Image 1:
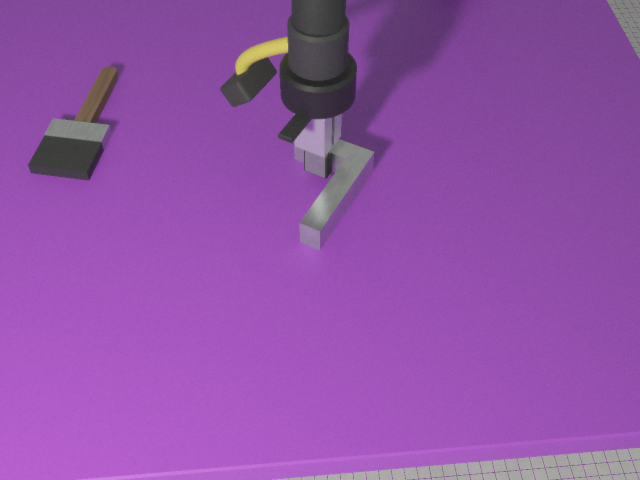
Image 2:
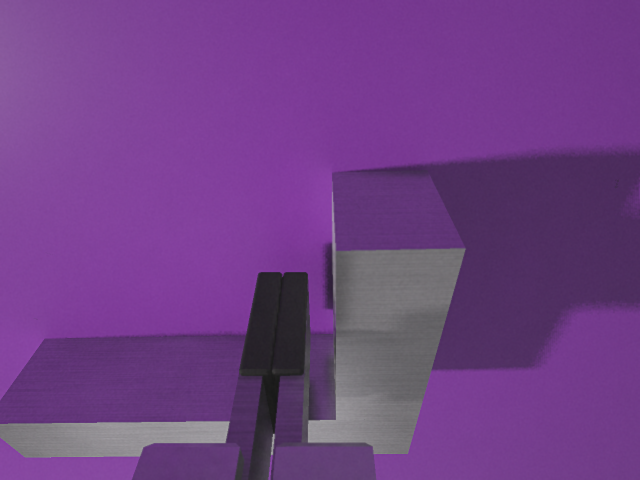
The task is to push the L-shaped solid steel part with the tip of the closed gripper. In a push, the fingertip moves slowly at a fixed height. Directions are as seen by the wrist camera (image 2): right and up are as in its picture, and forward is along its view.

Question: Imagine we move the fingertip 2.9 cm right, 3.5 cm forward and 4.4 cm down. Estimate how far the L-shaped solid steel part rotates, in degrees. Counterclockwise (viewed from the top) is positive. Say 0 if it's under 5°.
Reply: -30

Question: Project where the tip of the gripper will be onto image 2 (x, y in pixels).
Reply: (374, 410)

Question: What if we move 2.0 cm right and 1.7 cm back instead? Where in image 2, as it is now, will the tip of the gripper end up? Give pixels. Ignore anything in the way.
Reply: (367, 320)
